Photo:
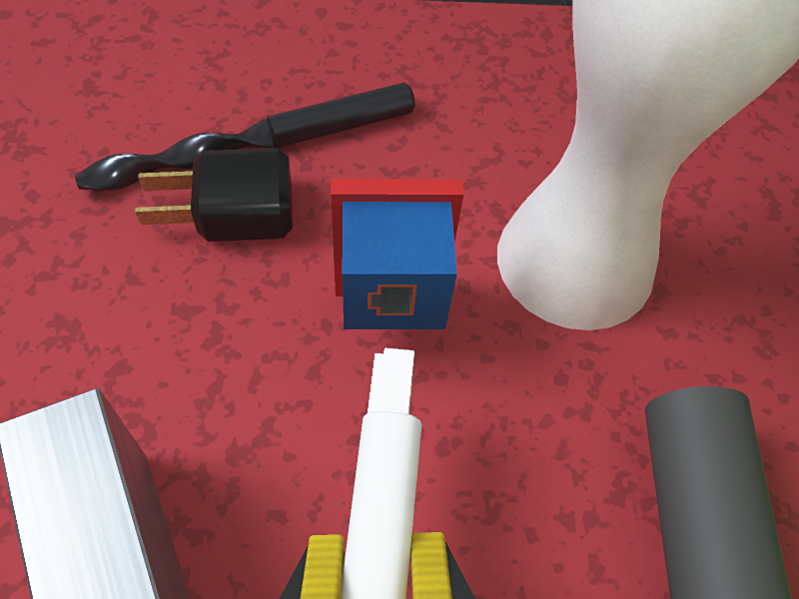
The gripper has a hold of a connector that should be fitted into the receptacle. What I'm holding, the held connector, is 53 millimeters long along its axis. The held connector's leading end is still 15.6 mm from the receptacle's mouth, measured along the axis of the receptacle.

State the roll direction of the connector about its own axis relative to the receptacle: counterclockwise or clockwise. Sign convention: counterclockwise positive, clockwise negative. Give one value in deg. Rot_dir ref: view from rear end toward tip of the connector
2.9
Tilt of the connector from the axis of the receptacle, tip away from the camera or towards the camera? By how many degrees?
3.2° towards
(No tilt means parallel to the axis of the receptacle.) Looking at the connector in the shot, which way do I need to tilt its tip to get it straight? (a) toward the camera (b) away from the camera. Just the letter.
b
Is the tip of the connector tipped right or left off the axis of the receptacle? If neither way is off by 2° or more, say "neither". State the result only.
Right
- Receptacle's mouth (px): [395, 300]
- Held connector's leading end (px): [399, 359]
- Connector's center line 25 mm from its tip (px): [387, 466]
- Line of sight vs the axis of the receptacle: 59.0°
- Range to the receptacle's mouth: 18.1 cm
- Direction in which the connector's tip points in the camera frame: [0.10, -0.88, 0.46]
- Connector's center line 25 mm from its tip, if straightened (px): [403, 465]
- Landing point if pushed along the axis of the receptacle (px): [397, 300]
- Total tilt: 8.2°
